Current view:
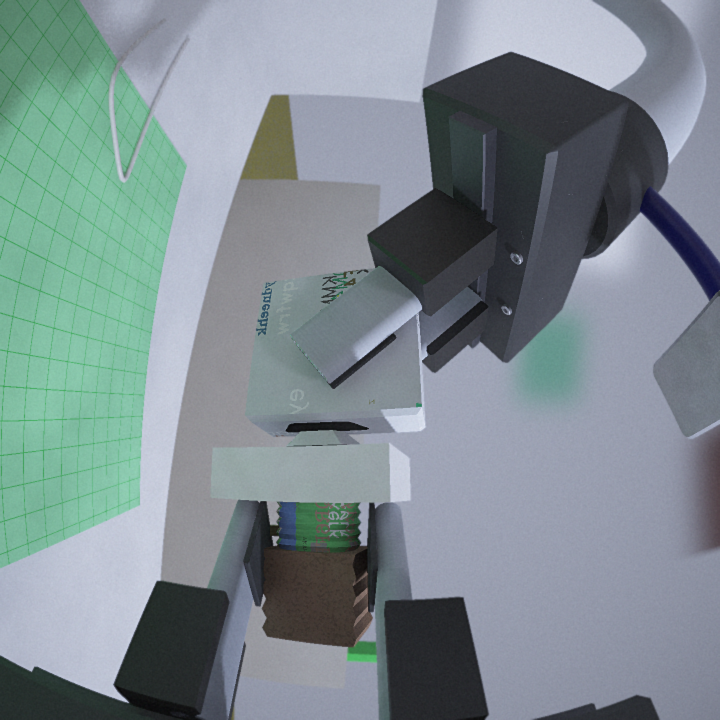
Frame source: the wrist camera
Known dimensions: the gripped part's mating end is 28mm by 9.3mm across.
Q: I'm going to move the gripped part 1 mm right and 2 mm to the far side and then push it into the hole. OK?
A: No. Swing the gripped part's tail end 6 deg to the near side, pivoting on its tip. Twist it 2 deg clockwise, as seen from its tail end. Then make that move, and guide it straight in.

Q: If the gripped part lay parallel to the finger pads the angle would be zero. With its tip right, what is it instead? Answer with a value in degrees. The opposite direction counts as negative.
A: -1
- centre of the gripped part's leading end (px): x=319, y=432
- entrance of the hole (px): x=323, y=427
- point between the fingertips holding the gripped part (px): x=318, y=525
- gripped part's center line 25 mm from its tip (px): x=318, y=507
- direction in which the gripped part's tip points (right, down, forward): [-0.01, -0.94, 0.34]
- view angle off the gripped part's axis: 80 deg
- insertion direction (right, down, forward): [0.01, -0.90, 0.43]
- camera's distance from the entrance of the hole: 13.7 cm
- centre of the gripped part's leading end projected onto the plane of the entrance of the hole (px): x=319, y=425
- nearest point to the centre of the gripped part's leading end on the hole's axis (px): x=322, y=433
